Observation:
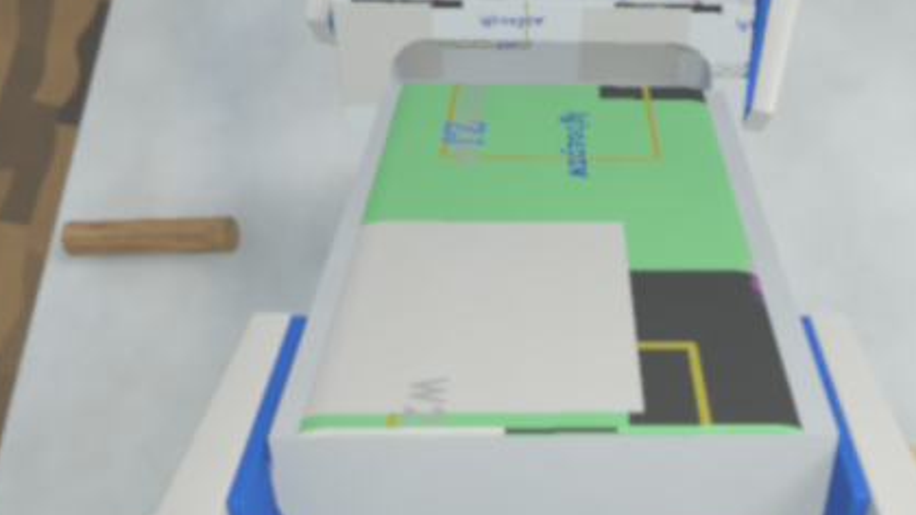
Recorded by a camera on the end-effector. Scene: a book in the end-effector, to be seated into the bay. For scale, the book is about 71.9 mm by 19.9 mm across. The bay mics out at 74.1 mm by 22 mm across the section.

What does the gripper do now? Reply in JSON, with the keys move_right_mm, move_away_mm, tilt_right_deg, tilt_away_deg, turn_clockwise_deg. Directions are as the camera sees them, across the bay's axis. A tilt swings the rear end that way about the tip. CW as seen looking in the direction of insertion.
{"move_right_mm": -0.2, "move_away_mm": 0.0, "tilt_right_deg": 0, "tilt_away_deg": 0, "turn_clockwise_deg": 0}
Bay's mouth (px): (553, 87)
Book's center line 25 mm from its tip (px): (553, 180)
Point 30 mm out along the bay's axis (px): (553, 142)
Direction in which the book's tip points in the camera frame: [-0.06, -0.57, 0.82]
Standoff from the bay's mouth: 22.8 mm
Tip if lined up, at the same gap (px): (553, 128)
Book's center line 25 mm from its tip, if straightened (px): (553, 180)
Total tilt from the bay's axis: 0°
